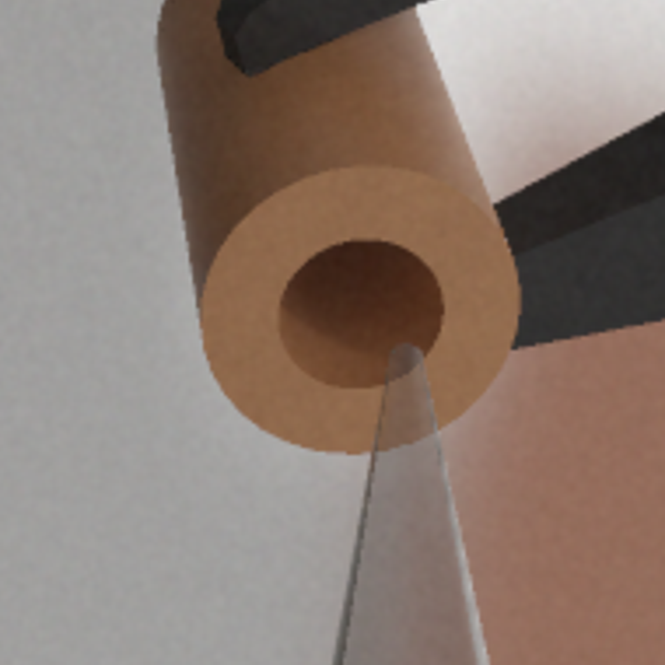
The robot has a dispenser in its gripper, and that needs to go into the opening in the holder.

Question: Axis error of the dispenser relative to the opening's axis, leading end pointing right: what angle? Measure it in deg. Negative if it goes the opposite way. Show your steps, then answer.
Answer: Leading end at (405, 357)
30 mm back along its center line: (409, 583)
If it were straight, that would be at (472, 586)
The difference has a component of 60.5 px left
At about 15.71 px/mm, that's 60.5 / 15.71 = 3.9 mm
Its rear end leans asin(3.9 / 30) = 7° that way, so its leading end points right
Answer: 7
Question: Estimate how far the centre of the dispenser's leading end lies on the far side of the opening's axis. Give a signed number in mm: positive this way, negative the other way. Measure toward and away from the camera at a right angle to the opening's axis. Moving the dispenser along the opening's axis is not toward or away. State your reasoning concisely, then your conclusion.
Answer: Leading end at (405, 357), opening at (361, 315)
Gap along the axis ≈ 19.7 mm
Pushed straight in, it lands at (370, 237)
Its miss has a component of 72.2 px closer to the camera
Scale that way ≈ 11.1 px/mm
Offset = 72.2 / 11.1 = 6.5 mm
Answer: -6.5
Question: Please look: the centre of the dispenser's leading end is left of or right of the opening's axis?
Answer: right
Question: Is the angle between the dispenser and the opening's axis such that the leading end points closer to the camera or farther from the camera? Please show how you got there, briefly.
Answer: Leading end at (405, 357)
30 mm back along its center line: (409, 583)
If it were straight, that would be at (472, 586)
The difference has a component of 17.4 px closer to the camera
At about 12.81 px/mm, that's 17.4 / 12.81 = 1.4 mm
Its rear end leans asin(1.4 / 30) = 3° that way, so its leading end points farther from the camera
Answer: farther
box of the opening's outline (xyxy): [278, 239, 443, 389]
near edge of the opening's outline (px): (340, 242)
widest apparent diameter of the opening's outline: 167 px
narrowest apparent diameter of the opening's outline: 147 px
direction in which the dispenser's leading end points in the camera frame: [0.00, -0.59, 0.81]
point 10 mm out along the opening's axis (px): (377, 376)
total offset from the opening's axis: 7.0 mm
